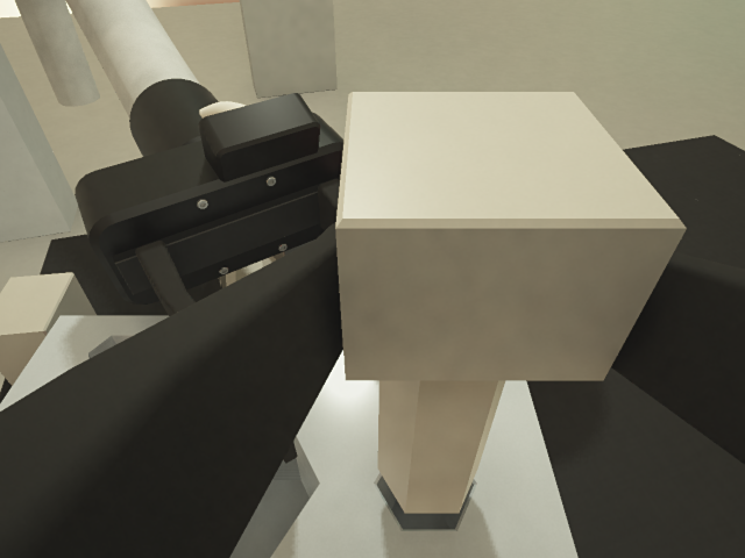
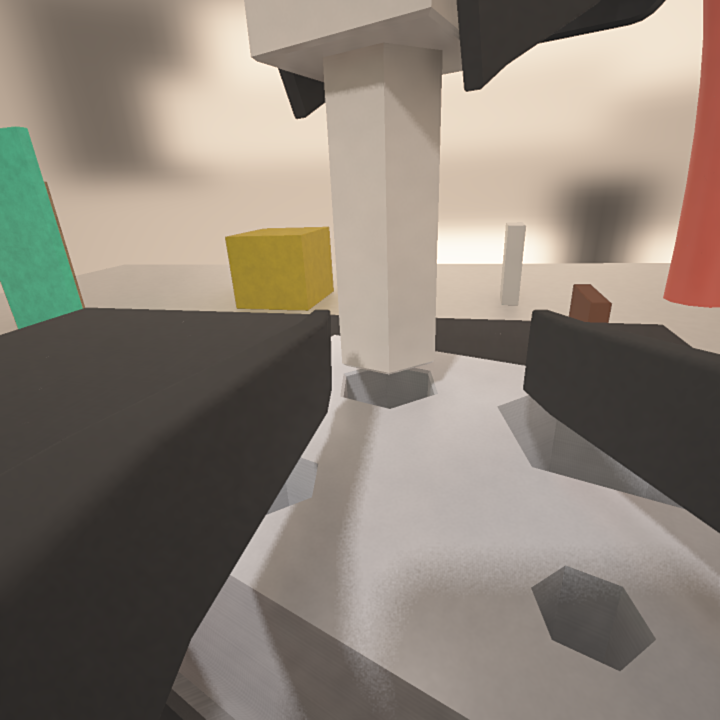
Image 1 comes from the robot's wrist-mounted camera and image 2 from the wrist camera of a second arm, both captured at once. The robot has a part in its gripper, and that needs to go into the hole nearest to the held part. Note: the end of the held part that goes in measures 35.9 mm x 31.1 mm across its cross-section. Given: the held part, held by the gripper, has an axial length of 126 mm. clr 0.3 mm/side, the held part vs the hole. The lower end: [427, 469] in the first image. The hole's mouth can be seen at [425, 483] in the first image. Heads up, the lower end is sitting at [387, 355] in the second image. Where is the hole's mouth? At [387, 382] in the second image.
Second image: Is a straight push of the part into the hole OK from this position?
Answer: Yes. It's lined up and straight, so guide it straight in.

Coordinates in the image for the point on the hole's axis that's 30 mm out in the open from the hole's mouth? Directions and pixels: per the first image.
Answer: [432, 442]

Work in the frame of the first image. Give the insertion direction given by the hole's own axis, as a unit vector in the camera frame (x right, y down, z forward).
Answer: [0.00, 0.74, 0.67]

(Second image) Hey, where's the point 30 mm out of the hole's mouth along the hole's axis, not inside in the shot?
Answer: [385, 303]

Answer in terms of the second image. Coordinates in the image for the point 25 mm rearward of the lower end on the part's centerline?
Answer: [385, 286]

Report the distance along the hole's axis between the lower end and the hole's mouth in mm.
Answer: 11 mm

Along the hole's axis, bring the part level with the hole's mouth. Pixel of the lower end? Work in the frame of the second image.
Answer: [387, 382]

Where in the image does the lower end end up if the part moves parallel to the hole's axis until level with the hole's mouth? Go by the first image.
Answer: [425, 483]
